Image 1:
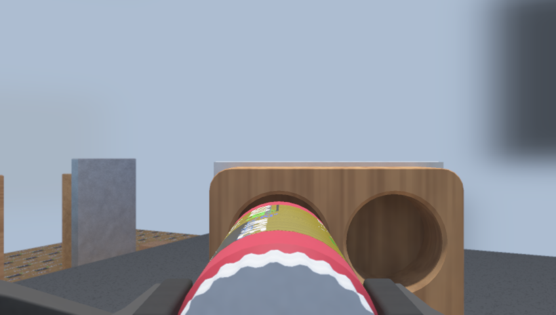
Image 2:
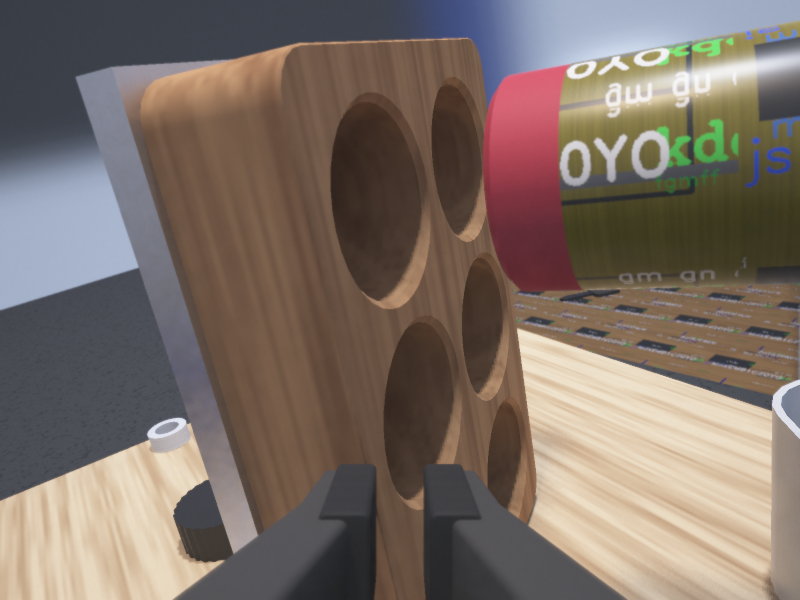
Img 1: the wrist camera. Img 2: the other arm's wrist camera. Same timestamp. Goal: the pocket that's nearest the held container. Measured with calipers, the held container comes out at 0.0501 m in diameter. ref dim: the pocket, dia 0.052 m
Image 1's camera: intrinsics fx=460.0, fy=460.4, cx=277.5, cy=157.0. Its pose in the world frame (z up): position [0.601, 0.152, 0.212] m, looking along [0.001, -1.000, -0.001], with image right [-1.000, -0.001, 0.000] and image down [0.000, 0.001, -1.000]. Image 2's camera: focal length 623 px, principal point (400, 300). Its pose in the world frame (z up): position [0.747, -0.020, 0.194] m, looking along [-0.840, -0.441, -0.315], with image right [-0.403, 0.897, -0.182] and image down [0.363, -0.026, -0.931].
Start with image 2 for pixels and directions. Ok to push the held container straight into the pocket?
Yes. It's lined up and straight, so slide it straight in.
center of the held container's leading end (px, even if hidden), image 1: (278, 255)
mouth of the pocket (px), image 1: (278, 243)
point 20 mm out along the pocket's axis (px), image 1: (278, 250)
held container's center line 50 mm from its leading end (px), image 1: (278, 285)
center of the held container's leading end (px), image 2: (514, 186)
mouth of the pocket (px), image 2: (388, 202)
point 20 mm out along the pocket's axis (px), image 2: (459, 195)
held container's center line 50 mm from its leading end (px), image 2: (755, 161)
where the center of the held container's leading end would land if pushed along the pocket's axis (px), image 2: (387, 200)
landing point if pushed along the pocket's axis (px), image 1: (278, 241)
